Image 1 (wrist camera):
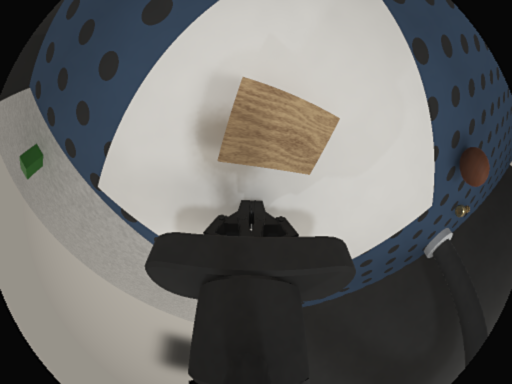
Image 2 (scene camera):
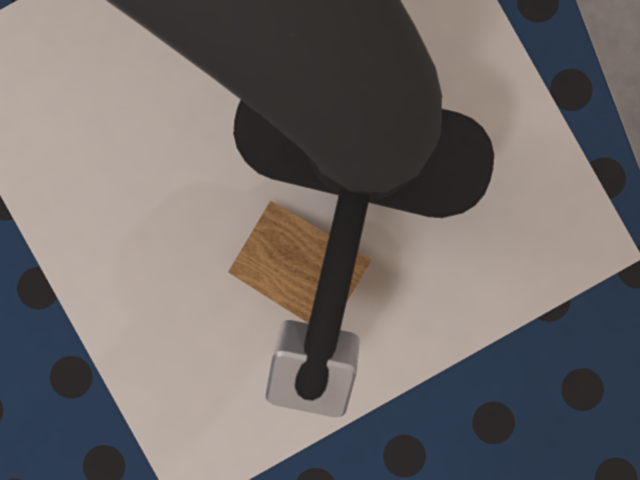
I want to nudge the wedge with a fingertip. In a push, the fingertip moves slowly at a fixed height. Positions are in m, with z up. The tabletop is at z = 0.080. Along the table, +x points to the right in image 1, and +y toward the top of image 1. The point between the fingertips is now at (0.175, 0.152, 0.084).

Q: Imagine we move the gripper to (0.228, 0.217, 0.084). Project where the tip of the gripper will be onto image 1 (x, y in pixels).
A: (325, 138)

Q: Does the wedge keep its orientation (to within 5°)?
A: No
